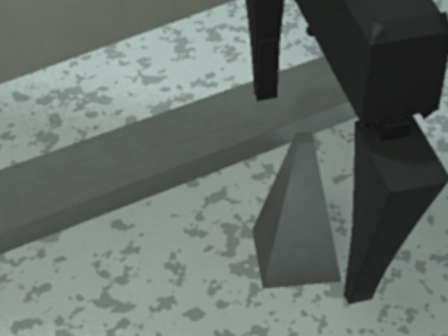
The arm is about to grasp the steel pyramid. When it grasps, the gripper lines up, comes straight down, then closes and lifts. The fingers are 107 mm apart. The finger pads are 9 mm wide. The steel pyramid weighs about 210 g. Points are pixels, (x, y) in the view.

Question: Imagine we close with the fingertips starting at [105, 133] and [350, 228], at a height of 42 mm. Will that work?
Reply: No
